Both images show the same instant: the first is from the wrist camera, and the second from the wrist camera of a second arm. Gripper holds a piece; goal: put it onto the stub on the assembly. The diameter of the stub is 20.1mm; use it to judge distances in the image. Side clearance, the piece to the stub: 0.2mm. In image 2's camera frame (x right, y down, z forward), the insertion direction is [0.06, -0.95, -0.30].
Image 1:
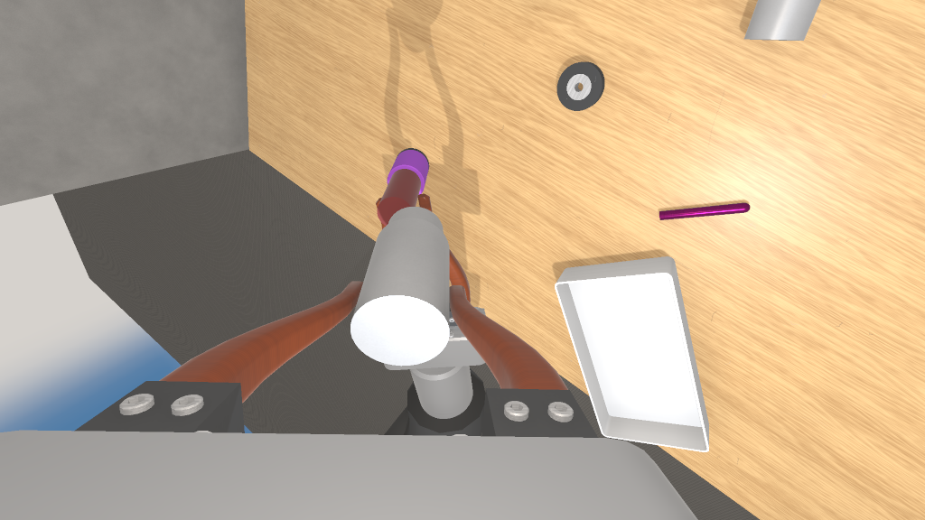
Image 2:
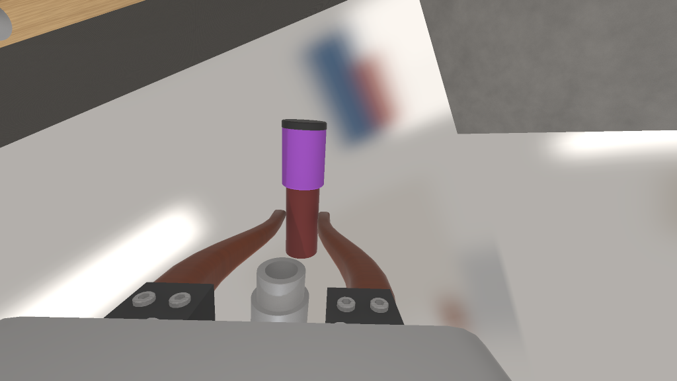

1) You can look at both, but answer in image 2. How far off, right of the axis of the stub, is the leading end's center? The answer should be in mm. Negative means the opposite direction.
-12.4
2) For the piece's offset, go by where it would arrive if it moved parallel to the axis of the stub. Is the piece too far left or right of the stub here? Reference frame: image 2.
left
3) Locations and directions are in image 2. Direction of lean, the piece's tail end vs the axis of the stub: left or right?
Left
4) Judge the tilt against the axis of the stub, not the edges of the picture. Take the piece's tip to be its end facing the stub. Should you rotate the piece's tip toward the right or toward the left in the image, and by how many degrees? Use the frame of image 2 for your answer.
Toward the left, 2°
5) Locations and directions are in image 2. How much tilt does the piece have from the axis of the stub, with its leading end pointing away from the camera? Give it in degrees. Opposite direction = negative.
+1
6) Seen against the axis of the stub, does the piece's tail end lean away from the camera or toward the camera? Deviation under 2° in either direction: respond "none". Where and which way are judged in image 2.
none
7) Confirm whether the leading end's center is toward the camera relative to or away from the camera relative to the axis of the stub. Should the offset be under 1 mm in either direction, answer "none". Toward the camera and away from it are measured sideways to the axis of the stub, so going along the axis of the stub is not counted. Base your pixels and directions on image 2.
Toward
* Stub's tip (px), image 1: [395, 213]
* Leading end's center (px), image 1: [415, 231]
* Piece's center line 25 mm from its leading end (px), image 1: [411, 256]
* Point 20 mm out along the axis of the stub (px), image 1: [388, 230]
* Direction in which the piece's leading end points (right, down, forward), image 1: [-0.03, -0.56, 0.82]
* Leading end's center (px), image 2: [281, 269]
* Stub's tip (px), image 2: [301, 250]
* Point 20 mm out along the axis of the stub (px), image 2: [300, 276]
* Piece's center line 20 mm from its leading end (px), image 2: [280, 296]
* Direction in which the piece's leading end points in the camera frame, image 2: [0.09, -0.96, -0.28]
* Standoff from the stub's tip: 10.2 mm
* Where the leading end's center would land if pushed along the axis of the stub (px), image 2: [281, 255]
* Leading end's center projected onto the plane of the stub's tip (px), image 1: [417, 222]
